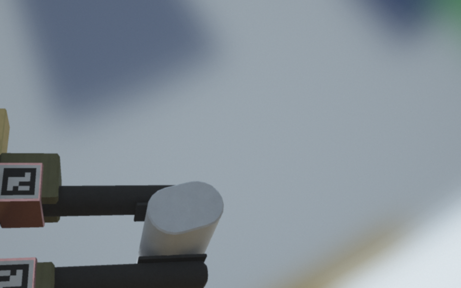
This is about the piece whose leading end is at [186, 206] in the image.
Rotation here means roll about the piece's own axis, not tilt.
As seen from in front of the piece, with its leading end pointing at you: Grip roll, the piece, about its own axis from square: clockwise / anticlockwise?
anticlockwise
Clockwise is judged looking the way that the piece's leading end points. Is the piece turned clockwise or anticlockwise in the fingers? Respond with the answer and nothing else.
clockwise
